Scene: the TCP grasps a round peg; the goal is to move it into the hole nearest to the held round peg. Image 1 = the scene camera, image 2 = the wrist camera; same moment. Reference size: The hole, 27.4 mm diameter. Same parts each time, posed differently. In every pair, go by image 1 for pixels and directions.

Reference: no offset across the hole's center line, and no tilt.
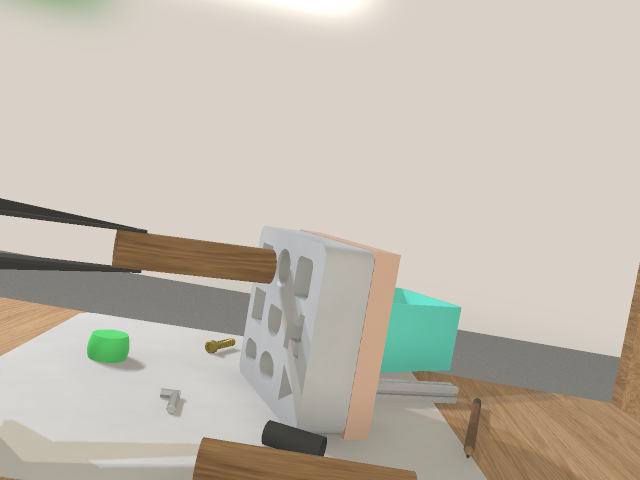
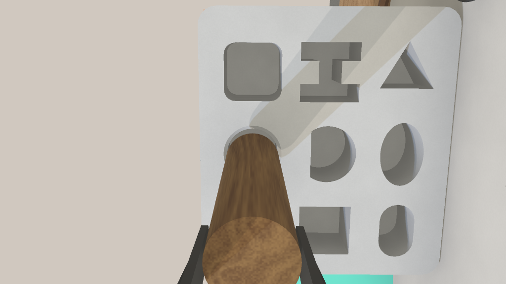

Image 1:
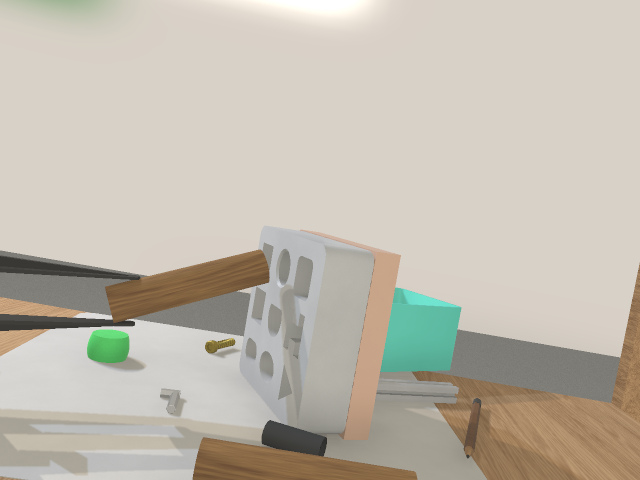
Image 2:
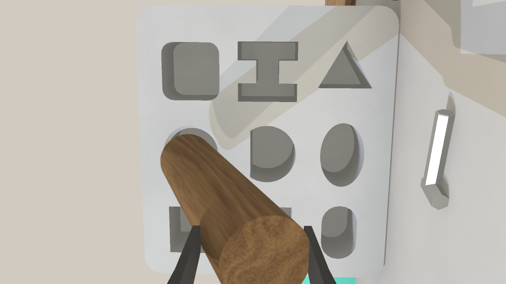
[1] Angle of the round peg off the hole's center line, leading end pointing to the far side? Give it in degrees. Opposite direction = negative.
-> -4

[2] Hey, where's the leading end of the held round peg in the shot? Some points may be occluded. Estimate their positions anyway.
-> (263, 266)

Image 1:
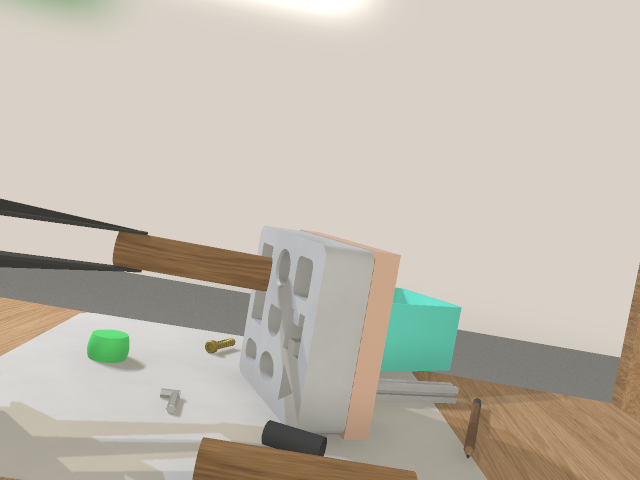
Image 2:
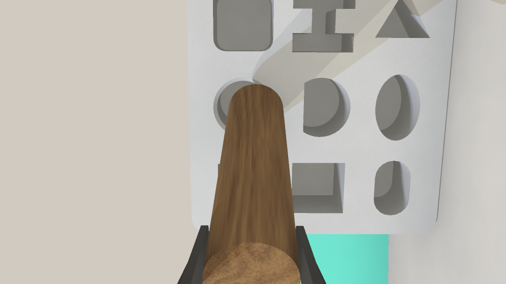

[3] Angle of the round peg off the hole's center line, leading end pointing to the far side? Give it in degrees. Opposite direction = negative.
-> -15

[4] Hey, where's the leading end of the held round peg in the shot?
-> (269, 274)
